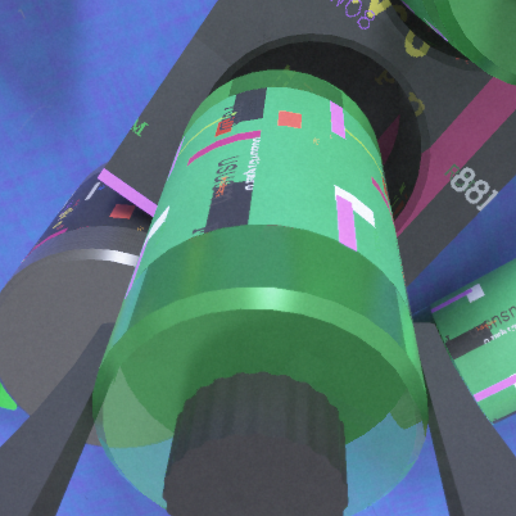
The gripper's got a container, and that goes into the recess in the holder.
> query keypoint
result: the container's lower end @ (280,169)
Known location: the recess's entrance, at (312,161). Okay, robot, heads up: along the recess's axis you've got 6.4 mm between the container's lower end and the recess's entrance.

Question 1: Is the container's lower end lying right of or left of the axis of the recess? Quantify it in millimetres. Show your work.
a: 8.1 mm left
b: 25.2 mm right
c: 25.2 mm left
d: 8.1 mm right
Leading end at (280,169), recess at (312,161)
Gap along the axis ≈ 6.4 mm
Pushed straight in, it lands at (280,161)
Its miss has a component of 31.4 px left
Scale that way ≈ 3.9 px/mm
Offset = 31.4 / 3.9 = 8.1 mm
Answer: a
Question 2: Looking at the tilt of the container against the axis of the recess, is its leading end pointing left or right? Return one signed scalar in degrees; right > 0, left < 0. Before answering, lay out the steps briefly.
Leading end at (280,169)
50 mm back along its center line: (272,277)
If it were straight, that would be at (278,250)
The difference has a component of 7.4 px left
At about 5.2 px/mm, that's 7.4 / 5.2 = 1.4 mm
Its back end leans asin(1.4 / 50) = 2° that way, so its leading end points right
Answer: 2
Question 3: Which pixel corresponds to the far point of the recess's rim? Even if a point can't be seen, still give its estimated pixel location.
(314,262)
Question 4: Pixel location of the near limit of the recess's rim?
(309,42)
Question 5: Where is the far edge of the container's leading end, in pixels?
(284,249)
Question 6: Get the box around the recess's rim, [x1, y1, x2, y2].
[201, 42, 421, 262]
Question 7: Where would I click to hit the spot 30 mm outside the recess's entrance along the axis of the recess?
(315,202)
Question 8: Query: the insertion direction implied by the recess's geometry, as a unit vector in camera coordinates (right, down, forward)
[-0.03, -0.52, 0.85]
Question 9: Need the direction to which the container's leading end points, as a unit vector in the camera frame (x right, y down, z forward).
[0.00, -0.61, 0.79]
